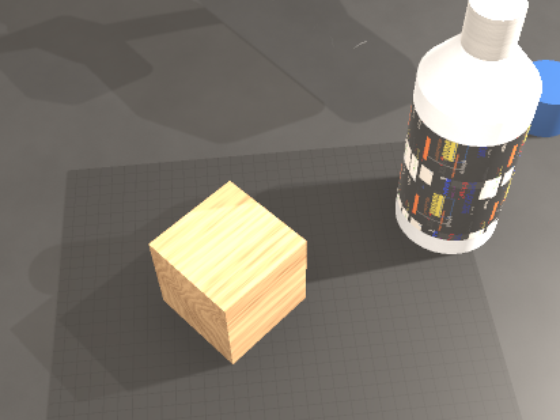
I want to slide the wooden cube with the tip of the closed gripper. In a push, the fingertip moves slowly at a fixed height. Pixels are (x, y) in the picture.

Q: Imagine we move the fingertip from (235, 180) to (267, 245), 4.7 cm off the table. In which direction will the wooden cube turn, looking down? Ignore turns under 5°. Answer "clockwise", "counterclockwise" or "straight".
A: clockwise
